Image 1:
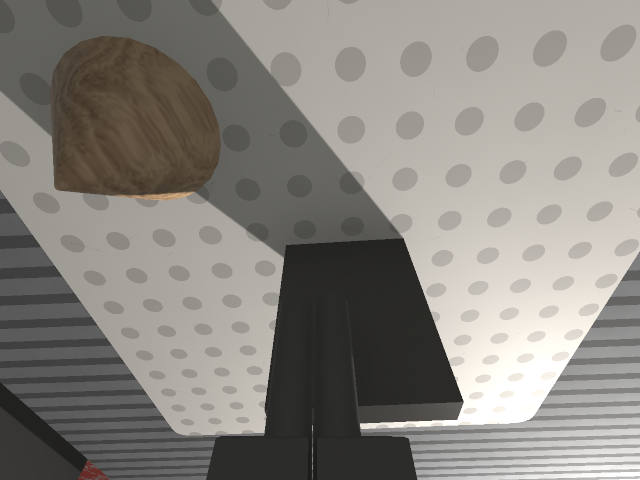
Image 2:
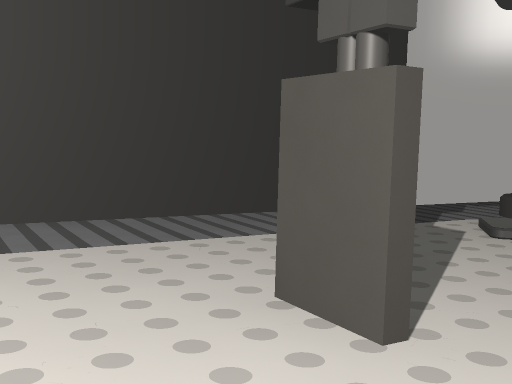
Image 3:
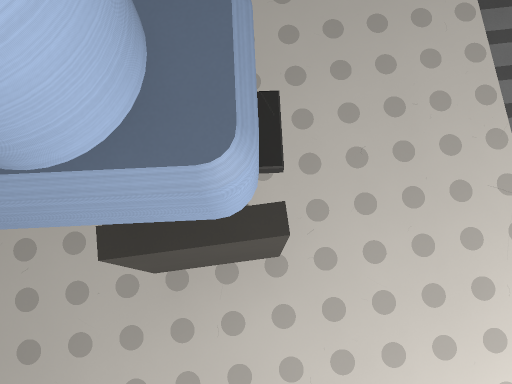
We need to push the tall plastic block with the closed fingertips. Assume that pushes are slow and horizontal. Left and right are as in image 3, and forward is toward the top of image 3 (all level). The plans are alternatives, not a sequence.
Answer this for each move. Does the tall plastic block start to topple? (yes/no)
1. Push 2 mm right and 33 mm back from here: yes
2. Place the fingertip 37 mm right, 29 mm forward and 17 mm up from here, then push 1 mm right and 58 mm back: yes
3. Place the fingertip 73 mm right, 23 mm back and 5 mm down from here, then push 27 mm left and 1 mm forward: no
